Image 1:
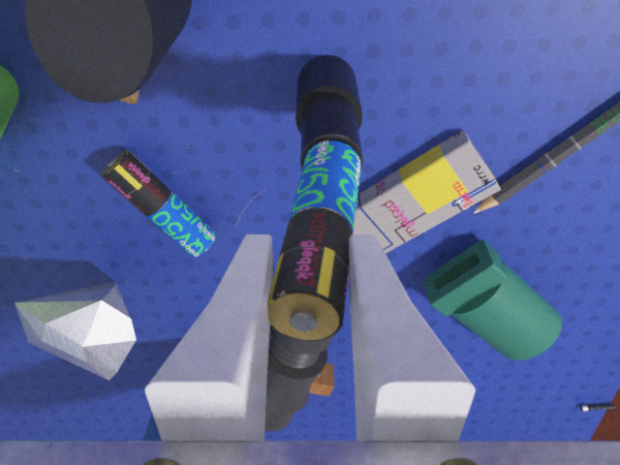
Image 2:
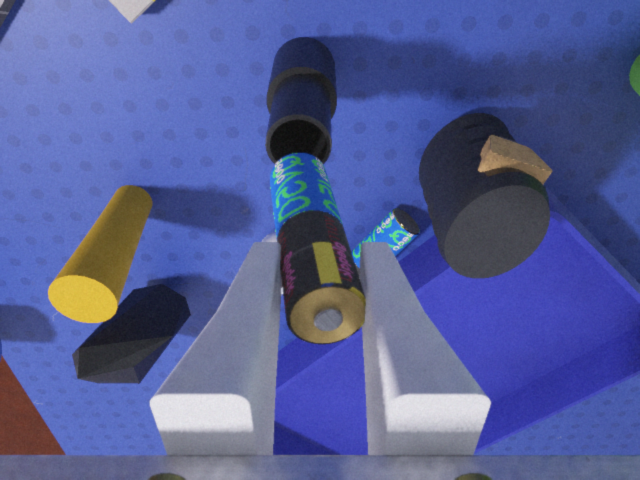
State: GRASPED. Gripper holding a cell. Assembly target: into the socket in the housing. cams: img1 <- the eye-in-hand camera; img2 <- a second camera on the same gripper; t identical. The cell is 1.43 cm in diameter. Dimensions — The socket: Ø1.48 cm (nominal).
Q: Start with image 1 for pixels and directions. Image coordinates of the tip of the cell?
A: (332, 164)
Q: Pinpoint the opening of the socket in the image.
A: (331, 163)
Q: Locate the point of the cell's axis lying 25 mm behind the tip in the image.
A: (320, 228)
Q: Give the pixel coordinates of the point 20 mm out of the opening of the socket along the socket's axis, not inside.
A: (334, 205)
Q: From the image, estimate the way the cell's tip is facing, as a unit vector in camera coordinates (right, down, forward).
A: [0.14, -0.65, 0.75]
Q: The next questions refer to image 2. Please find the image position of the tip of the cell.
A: (298, 178)
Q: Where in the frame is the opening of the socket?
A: (298, 146)
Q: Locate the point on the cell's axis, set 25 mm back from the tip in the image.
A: (310, 234)
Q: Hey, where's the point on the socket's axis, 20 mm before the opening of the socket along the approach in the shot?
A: (295, 188)
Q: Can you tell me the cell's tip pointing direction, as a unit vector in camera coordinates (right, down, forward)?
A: [-0.14, -0.56, 0.81]
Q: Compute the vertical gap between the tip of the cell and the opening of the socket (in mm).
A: 8.3
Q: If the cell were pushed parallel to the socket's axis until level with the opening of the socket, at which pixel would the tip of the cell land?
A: (299, 161)
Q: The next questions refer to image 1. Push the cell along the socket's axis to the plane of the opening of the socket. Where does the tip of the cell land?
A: (331, 148)
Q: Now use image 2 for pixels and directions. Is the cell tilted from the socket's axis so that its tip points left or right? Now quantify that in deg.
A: 7.5° left
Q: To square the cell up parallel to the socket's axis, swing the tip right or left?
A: right
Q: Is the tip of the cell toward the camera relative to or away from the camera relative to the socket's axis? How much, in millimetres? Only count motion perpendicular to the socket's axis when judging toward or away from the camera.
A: 4.5 mm away
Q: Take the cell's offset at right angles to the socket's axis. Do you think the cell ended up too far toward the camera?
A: No
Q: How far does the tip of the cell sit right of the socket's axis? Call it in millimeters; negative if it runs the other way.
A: 0.5
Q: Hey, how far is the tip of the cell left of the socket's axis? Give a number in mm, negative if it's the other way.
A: -0.5
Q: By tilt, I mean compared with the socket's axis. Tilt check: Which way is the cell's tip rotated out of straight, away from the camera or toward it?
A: The tip is rotated 3.8° away from the camera.
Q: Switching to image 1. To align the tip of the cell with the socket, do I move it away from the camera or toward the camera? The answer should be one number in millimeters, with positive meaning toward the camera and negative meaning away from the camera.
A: -4.5
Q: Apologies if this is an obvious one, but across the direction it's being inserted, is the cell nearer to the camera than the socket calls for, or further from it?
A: nearer
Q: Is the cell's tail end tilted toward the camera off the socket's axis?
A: no
